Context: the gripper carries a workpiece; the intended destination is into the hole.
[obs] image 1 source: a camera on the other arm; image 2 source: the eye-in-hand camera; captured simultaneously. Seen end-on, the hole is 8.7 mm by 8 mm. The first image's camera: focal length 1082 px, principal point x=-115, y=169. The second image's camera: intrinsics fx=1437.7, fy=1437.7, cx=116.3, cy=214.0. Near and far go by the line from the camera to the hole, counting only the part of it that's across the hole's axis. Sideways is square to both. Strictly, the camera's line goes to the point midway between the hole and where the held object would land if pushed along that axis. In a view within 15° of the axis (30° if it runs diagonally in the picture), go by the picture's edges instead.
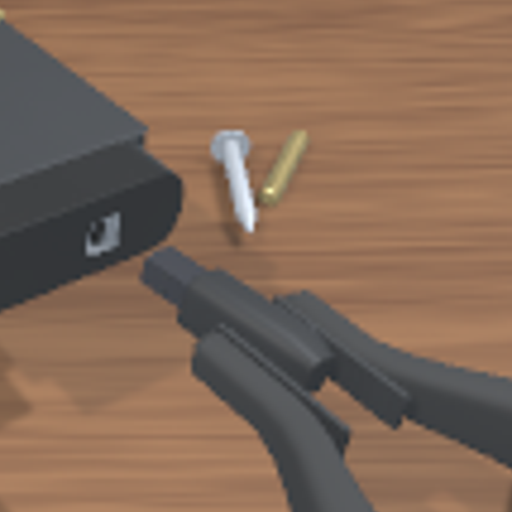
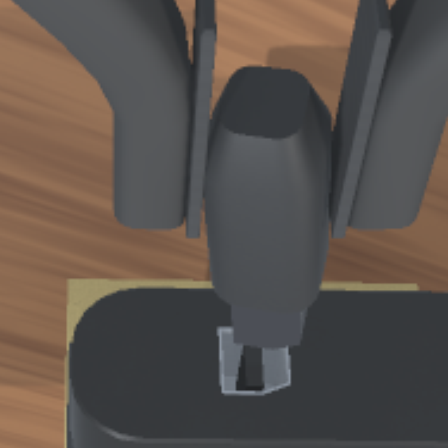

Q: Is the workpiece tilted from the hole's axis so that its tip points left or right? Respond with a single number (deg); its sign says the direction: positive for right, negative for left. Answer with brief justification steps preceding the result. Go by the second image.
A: Tip at x=272, y=319
30 mm back along its center line: x=267, y=164
If it were straight, that would be at x=307, y=158
The difference has a component of 38.4 px left
At about 10.41 px/mm, that's 38.4 / 10.41 = 3.7 mm
Its tail end leans asin(3.7 / 30) = 7° that way, so its tip points right
Answer: 7
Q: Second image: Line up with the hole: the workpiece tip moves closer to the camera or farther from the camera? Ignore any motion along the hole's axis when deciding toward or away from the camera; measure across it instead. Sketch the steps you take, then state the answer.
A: The second image: tip at x=272, y=319, hole at x=254, y=360
The first image: tip at x=153, y=265, hole at x=102, y=235
Let g be the gap along the axis, d the offset away from the second image's camera, and s the offset to the right in the second image
s ≈ 1.0 mm
In the second image it looks 5.0 mm out along the axis: 0.51 g + 0.86 d = 5.0
In the first image it looks 11.6 mm out along the axis: 0.81 g + 0.35 d - 0.47 s = 11.6
Solving: g = 16.7 mm, d = -4.1 mm
Answer: Farther
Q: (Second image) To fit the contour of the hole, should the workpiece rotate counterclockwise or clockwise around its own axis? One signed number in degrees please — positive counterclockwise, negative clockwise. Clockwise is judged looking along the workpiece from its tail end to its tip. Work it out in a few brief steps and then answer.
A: Across its tip, its midline runs from x=240, y=314 to x=304, y=324
Matched to the hole, that would run from x=240, y=321 to x=304, y=317
So it's rolled about 14° clockwise
Answer: 14
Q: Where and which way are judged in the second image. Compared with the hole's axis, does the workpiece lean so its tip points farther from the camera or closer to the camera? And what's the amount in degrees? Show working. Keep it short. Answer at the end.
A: Tip at x=272, y=319
30 mm back along its center line: x=267, y=164
If it were straight, that would be at x=307, y=158
The difference has a component of 12.6 px closer to the camera
At about 8.13 px/mm, that's 12.6 / 8.13 = 1.5 mm
Its tail end leans asin(1.5 / 30) = 3° that way, so its tip points farther from the camera
Answer: 3° farther
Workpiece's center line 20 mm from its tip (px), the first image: x=231, y=318
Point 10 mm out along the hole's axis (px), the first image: x=131, y=262
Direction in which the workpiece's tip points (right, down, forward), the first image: [-0.59, -0.45, 0.68]
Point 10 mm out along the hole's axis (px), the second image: x=263, y=319
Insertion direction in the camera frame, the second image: [-0.03, 0.58, 0.81]
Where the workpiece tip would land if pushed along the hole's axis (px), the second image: x=257, y=388
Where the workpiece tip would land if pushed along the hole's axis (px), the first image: x=103, y=221
